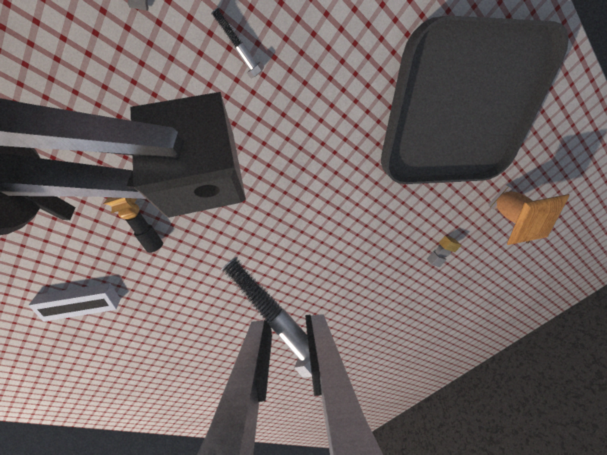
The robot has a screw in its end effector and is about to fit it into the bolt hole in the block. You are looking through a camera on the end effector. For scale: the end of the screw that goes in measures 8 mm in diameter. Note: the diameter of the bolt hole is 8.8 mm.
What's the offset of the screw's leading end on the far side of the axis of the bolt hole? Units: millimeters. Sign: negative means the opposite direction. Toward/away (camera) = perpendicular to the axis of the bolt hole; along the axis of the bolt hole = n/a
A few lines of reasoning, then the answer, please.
Tip at (228, 263), bolt hole at (207, 191)
Gap along the axis ≈ 23.4 mm
Pushed straight in, it lands at (219, 206)
Its miss has a component of 16.5 px to the far side
Scale that way ≈ 1.28 px/mm
Offset = 16.5 / 1.28 = 12.9 mm
Final answer: 12.9
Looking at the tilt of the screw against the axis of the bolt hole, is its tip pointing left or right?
left
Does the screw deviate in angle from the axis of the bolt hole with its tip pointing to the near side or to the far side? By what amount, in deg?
near side, 10°
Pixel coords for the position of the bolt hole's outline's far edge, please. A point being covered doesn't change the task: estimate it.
(208, 197)
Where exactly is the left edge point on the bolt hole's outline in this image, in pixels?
(194, 192)
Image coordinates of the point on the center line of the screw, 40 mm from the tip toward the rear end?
(301, 345)
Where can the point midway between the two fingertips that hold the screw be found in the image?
(288, 325)
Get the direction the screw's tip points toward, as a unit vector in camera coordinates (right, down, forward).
[-0.67, -0.74, 0.01]
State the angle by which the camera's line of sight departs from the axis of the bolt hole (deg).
60°
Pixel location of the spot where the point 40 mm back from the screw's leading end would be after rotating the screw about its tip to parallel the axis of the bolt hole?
(247, 383)
